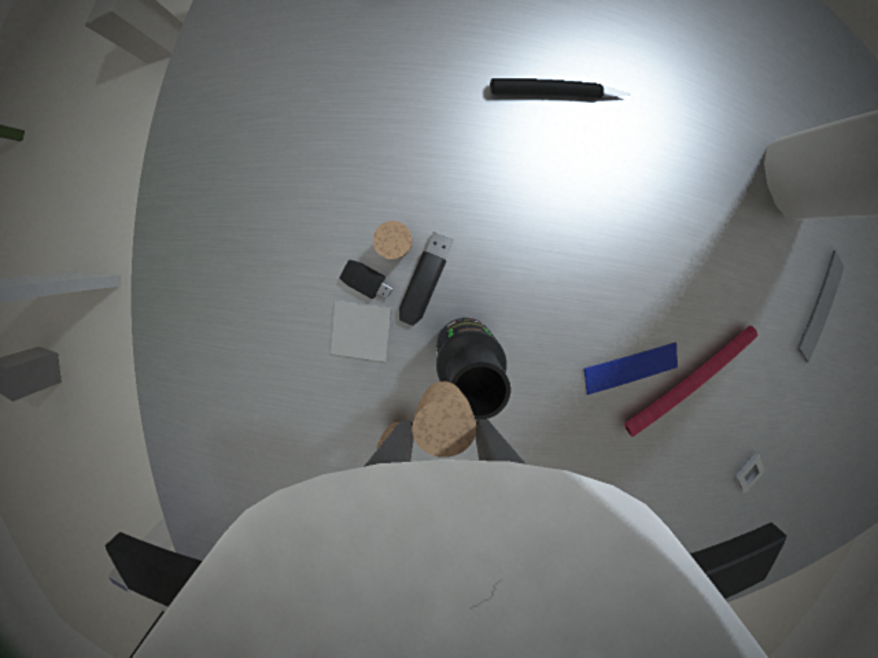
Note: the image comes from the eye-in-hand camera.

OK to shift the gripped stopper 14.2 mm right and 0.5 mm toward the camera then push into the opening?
Yes. It's already straight, so go ahead.
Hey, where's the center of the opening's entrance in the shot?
(480, 391)
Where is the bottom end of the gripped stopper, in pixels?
(442, 400)
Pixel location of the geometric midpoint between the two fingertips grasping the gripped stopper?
(444, 429)
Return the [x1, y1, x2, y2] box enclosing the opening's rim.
[454, 366, 506, 415]
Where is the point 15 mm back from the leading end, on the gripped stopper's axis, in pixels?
(443, 416)
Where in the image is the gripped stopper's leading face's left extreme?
(423, 403)
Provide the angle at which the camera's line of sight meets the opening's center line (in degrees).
20°
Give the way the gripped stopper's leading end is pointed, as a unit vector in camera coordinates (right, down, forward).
[-0.01, -0.17, 0.99]
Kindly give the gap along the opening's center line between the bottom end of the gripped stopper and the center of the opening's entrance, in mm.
0.2 mm
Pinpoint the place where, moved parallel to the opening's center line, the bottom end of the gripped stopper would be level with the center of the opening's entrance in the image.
(442, 399)
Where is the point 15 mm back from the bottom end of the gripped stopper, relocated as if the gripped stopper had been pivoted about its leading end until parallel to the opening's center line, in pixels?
(443, 415)
